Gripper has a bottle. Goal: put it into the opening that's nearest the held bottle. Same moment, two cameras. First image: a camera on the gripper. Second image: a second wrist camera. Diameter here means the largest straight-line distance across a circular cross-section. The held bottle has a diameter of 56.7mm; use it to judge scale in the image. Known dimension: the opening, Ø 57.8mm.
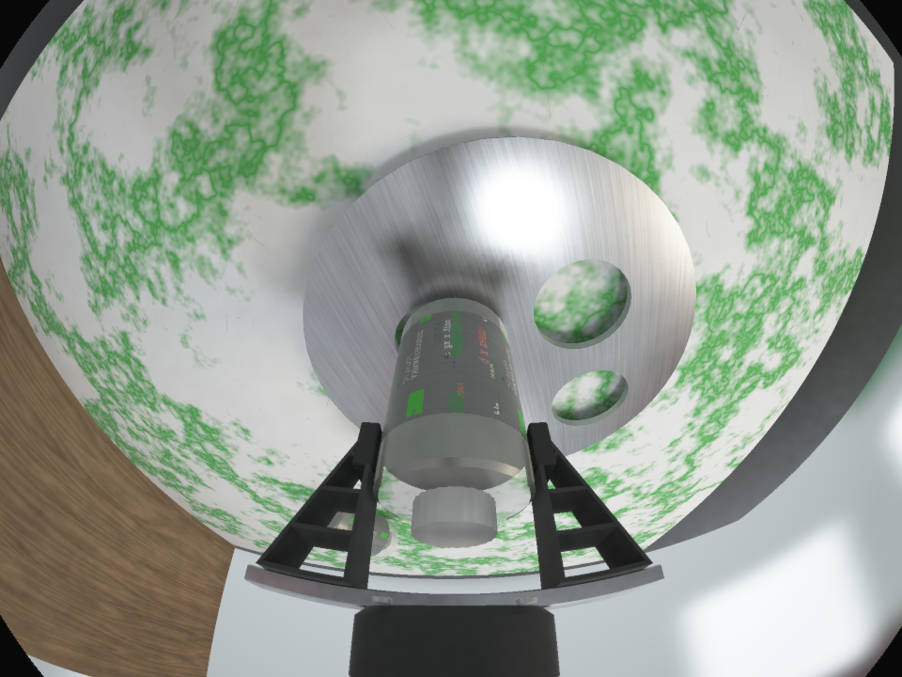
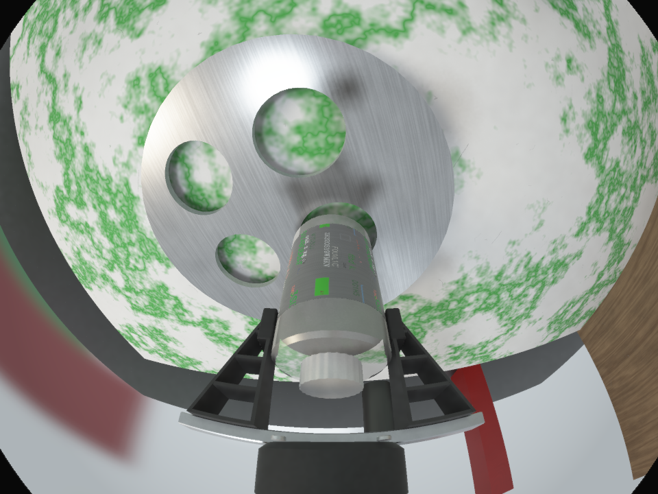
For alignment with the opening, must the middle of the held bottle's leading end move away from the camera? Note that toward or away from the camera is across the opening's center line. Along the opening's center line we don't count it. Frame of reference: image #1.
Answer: yes

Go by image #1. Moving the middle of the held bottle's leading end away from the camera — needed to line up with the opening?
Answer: yes

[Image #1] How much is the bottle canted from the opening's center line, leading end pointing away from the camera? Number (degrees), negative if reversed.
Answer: 1

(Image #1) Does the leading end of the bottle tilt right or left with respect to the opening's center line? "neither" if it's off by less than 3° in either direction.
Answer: neither

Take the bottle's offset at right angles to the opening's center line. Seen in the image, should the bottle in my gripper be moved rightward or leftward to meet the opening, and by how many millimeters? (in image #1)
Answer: Leftward, 4.8 mm
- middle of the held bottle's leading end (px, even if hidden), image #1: (454, 341)
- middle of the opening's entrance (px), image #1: (445, 344)
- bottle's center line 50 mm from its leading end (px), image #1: (454, 412)
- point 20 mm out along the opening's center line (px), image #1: (444, 368)
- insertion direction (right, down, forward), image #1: [0.00, -0.62, 0.79]
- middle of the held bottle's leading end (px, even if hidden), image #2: (331, 246)
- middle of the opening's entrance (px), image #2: (338, 237)
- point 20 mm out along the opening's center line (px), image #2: (338, 254)
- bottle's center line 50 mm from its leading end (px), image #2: (331, 298)
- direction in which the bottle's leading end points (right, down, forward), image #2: [0.00, -0.61, 0.80]
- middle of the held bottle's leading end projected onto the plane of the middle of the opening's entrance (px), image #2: (331, 243)
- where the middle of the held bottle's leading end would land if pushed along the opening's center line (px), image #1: (454, 336)

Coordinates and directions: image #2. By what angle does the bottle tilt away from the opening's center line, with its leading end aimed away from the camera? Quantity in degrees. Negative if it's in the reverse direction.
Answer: -1

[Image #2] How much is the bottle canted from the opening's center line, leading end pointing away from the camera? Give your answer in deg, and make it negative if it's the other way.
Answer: -1
